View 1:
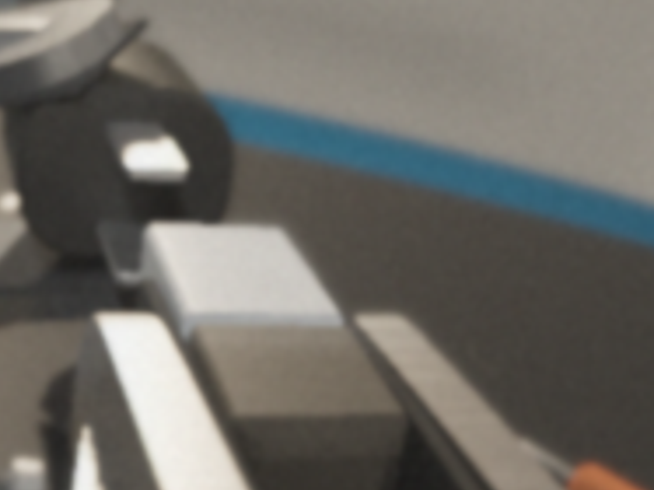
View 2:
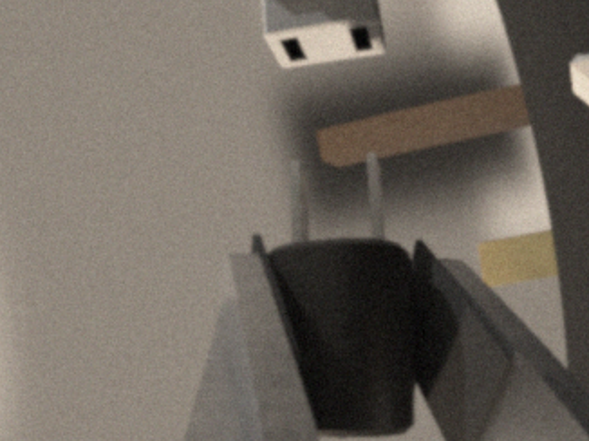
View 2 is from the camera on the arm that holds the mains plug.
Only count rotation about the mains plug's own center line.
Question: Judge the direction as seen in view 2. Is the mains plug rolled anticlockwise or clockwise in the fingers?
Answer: Anticlockwise
